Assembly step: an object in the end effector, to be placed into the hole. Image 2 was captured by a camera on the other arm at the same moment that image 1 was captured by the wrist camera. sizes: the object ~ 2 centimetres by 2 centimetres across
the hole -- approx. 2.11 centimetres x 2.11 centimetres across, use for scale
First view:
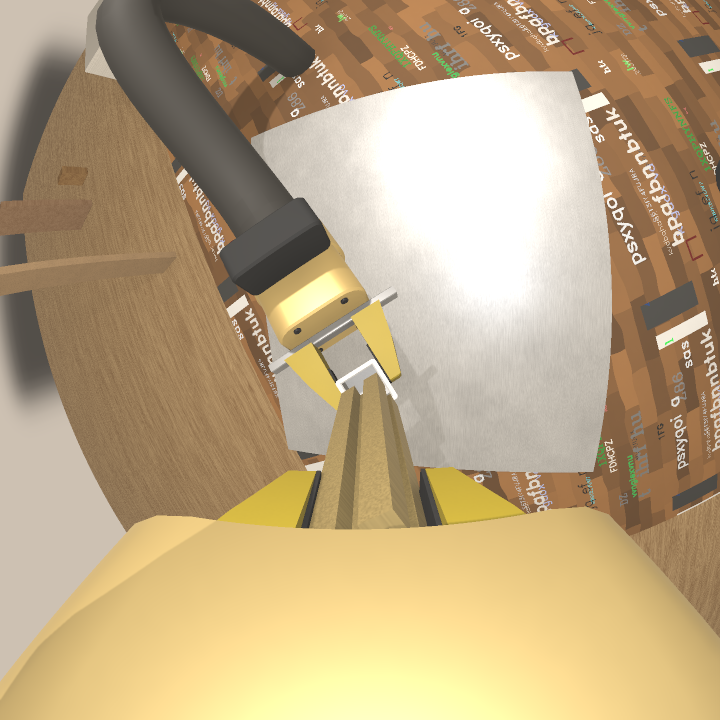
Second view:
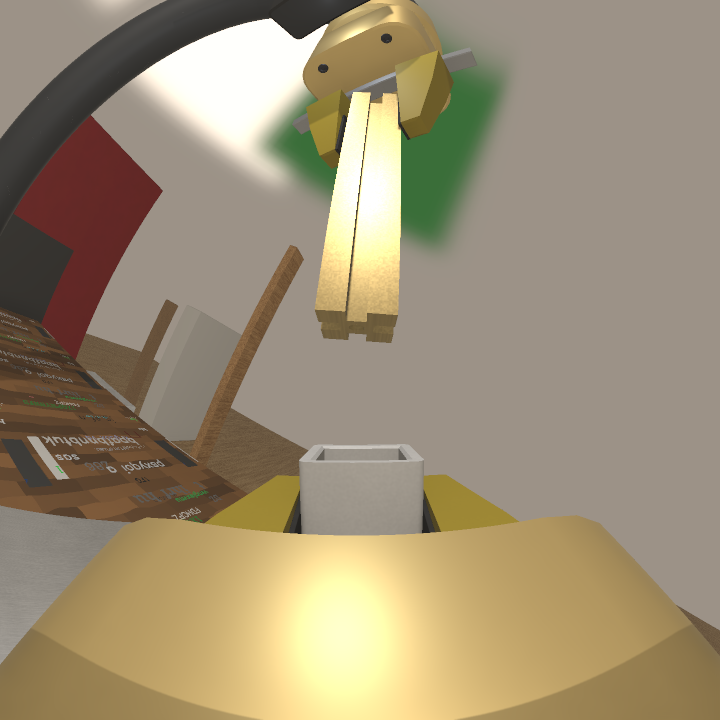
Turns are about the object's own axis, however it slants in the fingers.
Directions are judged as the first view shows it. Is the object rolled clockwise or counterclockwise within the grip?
counterclockwise

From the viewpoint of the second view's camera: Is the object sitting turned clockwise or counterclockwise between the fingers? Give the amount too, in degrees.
clockwise, 30°
